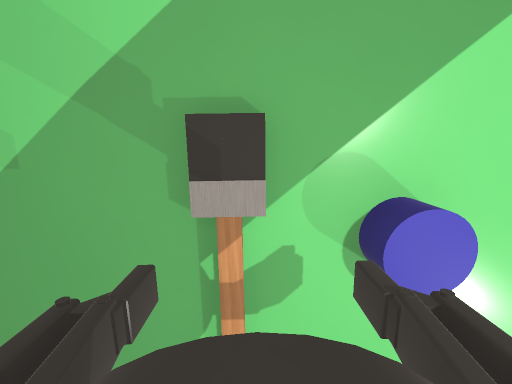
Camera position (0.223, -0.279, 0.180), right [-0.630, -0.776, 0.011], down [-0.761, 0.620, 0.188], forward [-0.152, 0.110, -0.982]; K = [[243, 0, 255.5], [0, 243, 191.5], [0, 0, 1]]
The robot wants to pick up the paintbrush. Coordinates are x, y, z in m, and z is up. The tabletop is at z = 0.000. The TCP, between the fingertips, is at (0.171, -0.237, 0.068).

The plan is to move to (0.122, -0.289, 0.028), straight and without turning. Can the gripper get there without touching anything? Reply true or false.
false
